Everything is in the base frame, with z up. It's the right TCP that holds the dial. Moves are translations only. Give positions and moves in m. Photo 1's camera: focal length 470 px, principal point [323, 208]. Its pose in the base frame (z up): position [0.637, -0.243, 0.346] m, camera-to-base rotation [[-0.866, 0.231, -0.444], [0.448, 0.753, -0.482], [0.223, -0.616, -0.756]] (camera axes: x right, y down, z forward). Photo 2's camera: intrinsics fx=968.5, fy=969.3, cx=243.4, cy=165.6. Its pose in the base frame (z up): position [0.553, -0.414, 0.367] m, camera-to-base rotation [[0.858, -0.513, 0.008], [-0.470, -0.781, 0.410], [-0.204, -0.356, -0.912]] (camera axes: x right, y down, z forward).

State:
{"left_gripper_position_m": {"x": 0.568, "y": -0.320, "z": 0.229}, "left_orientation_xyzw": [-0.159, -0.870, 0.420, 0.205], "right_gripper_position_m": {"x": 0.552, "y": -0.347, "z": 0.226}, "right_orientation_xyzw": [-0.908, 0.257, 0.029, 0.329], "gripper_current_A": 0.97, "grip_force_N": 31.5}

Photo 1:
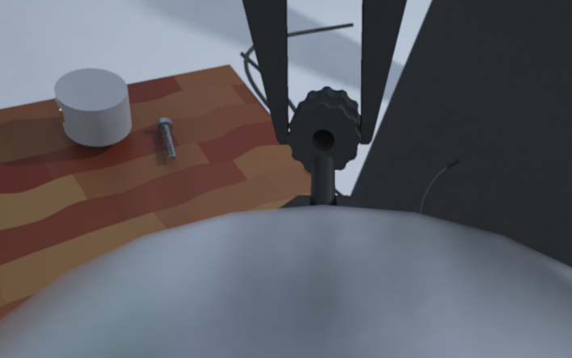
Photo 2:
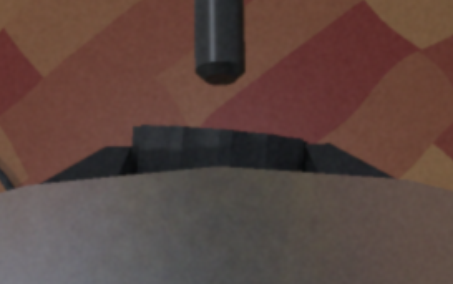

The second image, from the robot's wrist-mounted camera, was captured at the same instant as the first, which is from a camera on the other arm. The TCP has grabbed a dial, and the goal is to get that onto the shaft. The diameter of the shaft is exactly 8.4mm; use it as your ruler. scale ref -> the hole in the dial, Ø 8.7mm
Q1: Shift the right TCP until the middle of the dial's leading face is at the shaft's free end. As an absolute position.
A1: {"x": 0.556, "y": -0.338, "z": 0.225}
